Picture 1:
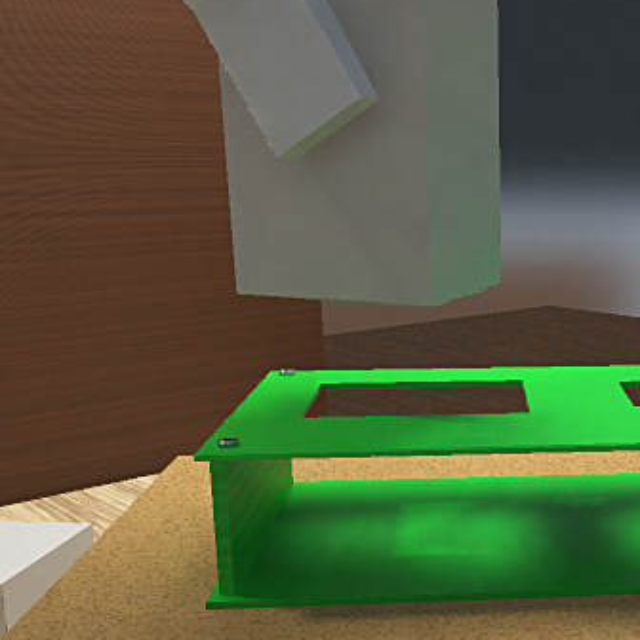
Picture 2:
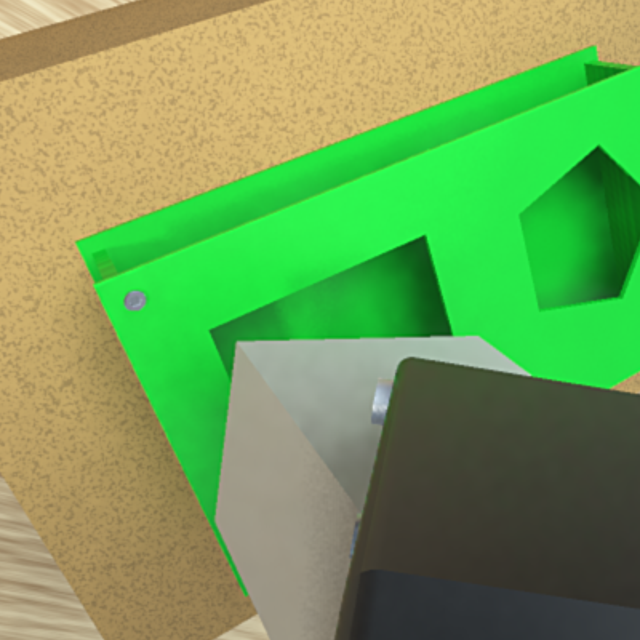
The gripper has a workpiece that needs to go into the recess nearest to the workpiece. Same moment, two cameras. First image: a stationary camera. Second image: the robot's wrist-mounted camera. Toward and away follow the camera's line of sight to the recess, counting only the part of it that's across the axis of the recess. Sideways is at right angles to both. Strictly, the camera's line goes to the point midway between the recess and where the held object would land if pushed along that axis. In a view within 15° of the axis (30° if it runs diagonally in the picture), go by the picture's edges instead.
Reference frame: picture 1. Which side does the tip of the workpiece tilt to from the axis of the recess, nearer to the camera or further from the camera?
Further

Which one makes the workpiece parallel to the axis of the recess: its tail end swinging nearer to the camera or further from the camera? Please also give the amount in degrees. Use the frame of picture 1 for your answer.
Further, 2.1°

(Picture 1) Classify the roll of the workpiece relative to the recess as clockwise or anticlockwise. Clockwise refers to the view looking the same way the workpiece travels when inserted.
Clockwise

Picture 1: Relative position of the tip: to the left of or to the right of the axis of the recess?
Left
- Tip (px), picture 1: (373, 289)
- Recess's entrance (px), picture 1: (419, 397)
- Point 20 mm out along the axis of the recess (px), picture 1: (416, 314)
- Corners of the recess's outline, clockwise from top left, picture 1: (321, 383), (522, 380), (530, 413), (298, 417)
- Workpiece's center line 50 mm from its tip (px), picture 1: (363, 65)
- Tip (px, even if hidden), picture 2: (352, 422)
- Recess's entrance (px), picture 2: (347, 352)
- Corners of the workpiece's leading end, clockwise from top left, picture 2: (238, 342), (475, 337), (444, 486), (216, 517)
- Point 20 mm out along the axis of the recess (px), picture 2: (384, 388)
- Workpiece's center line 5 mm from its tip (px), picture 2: (362, 435)
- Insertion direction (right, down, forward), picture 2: [-0.49, -0.30, 0.82]
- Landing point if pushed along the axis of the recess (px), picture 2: (307, 370)
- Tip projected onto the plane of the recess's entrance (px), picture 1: (377, 398)

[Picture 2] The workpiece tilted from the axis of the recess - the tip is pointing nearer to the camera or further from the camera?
Nearer

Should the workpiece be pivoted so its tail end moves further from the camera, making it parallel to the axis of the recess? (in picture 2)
No
